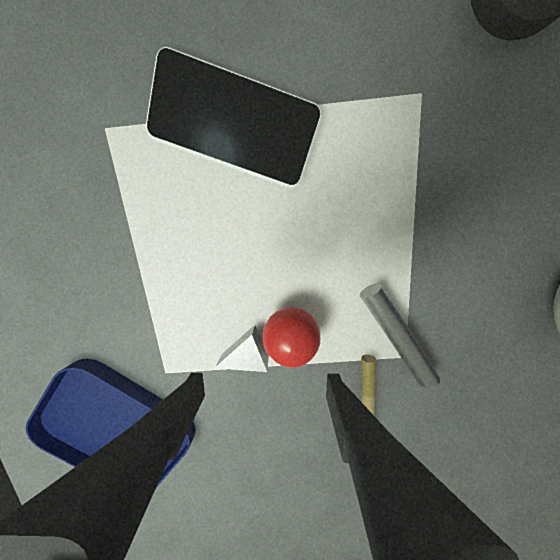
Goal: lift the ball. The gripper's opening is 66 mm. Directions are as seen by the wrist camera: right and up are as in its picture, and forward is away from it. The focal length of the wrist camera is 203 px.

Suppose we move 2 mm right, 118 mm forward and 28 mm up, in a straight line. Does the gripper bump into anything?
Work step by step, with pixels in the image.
Path of the gripper's tip: (265, 384) to (274, 305)
Height above the table: 129 mm to 7 mm
After 81 mm, a finger hits the ball at (308, 328).
Answer: Yes
